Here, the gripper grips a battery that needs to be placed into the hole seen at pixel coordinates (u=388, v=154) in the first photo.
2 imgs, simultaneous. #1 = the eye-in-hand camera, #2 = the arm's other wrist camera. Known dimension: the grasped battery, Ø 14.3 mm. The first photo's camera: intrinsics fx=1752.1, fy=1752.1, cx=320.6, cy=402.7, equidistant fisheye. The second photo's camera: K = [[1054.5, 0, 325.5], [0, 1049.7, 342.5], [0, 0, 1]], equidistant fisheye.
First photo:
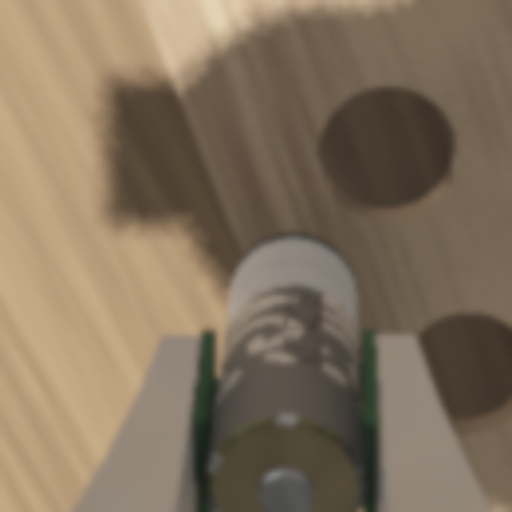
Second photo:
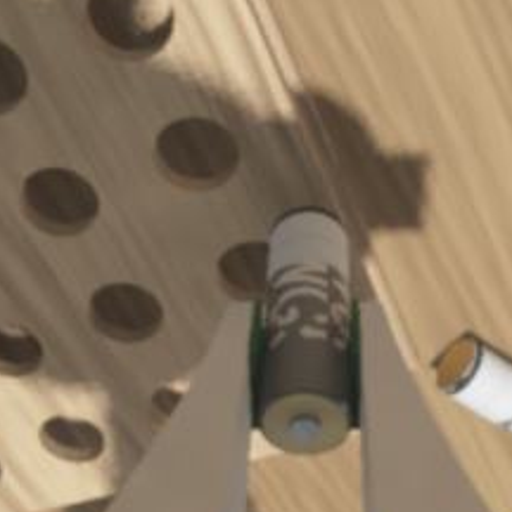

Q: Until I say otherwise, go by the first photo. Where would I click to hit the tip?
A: [293, 290]
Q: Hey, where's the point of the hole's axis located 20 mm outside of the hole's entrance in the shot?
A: [394, 207]
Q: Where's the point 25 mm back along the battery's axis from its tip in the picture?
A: [290, 377]
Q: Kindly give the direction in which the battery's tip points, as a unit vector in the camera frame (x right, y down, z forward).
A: [0.00, -0.41, 0.91]
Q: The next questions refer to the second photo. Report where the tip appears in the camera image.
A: [309, 237]
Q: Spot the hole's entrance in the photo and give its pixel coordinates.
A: [255, 274]
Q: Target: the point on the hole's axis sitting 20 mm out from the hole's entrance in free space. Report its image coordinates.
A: [250, 337]
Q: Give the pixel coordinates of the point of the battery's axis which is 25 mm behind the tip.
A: [307, 320]
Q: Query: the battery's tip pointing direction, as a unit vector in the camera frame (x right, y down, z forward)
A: [0.00, -0.65, 0.76]
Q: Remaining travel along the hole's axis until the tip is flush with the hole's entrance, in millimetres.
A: 7.3 mm
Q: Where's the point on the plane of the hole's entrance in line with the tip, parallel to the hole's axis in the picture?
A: [309, 215]
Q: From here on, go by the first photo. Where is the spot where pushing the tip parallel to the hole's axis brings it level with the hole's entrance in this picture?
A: [294, 268]
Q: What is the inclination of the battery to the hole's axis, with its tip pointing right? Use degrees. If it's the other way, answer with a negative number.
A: 0.0
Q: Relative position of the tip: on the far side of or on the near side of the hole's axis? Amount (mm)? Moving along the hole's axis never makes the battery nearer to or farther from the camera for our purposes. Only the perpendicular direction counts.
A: 13.8 mm to the far side
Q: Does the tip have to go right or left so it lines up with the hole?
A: right
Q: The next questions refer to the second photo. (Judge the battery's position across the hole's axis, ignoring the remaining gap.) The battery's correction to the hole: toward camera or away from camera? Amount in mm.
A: Away from camera, 14.9 mm.
